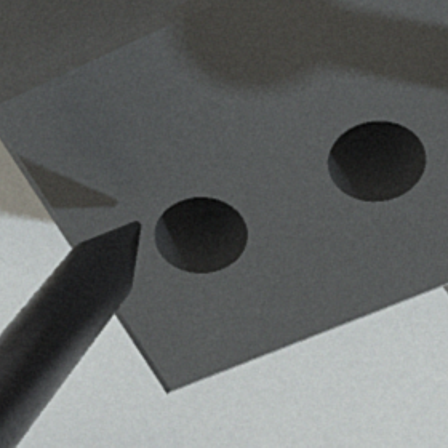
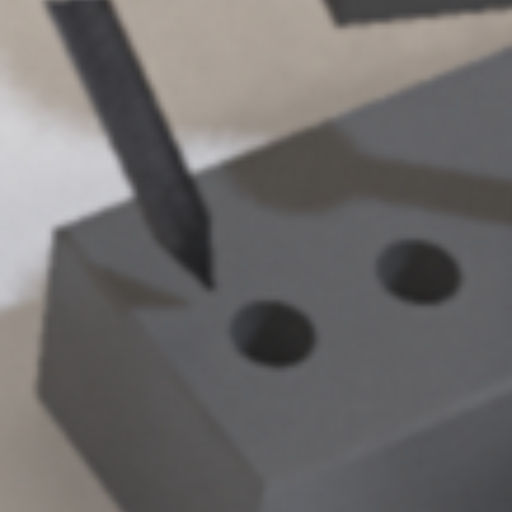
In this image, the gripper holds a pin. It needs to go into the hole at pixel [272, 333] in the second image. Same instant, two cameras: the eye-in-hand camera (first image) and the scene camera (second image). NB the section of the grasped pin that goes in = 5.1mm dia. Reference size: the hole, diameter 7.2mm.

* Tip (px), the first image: x=136, y=225
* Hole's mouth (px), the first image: x=200, y=235
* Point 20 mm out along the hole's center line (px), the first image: x=229, y=414
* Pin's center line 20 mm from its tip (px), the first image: x=29, y=360
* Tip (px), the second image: x=210, y=288
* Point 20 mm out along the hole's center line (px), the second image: x=299, y=166
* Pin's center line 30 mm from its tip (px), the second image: x=88, y=24
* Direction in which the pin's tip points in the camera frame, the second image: [0.38, 0.78, 0.49]
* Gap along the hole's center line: 2.5 mm
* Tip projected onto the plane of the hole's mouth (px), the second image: x=207, y=308
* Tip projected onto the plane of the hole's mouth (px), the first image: x=135, y=206
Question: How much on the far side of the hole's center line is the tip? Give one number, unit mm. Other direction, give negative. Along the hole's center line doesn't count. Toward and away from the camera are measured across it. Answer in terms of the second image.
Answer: 1.5
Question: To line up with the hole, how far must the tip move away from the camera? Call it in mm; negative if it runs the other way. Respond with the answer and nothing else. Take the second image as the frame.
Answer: -1.5
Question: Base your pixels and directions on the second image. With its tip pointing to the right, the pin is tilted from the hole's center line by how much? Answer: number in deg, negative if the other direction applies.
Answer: 24
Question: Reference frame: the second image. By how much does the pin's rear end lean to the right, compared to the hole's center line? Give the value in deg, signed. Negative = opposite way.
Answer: -24
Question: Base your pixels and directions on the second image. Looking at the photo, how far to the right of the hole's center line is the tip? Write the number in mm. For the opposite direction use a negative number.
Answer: -5.5
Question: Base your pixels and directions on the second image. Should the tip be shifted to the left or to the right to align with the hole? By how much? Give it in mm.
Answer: Right, 5.5 mm
